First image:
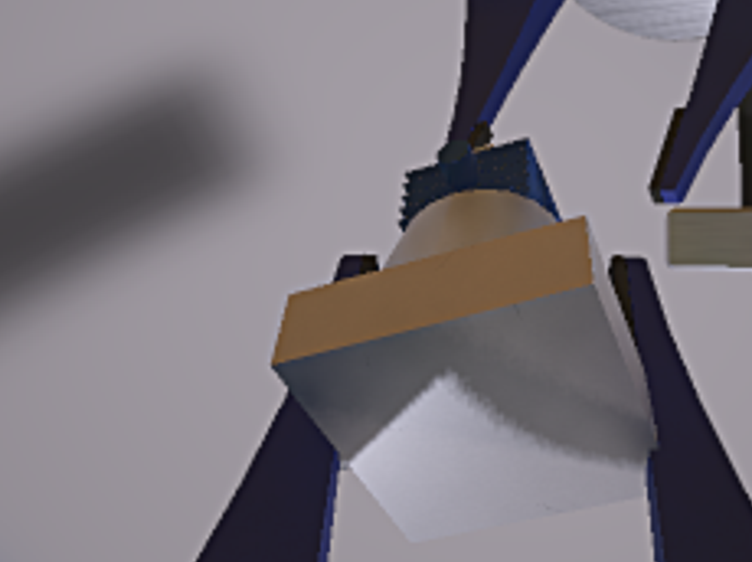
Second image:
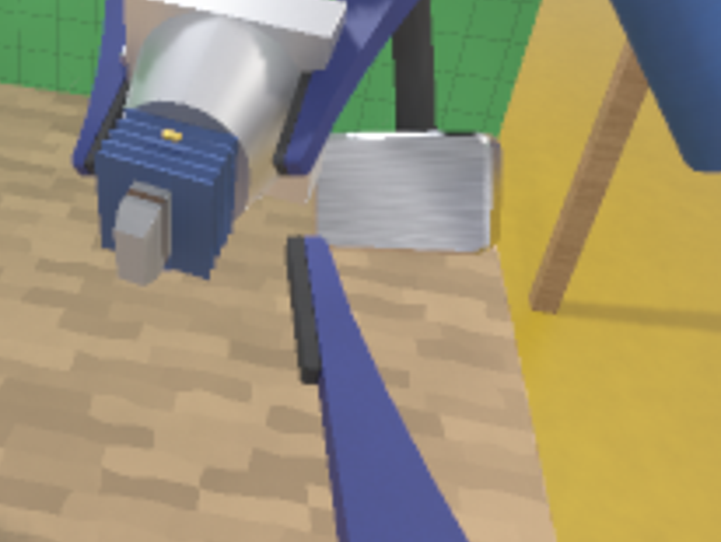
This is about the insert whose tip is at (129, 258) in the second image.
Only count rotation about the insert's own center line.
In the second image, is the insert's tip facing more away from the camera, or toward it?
toward

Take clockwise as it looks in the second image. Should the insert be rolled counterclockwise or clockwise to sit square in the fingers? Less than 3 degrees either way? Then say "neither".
counterclockwise
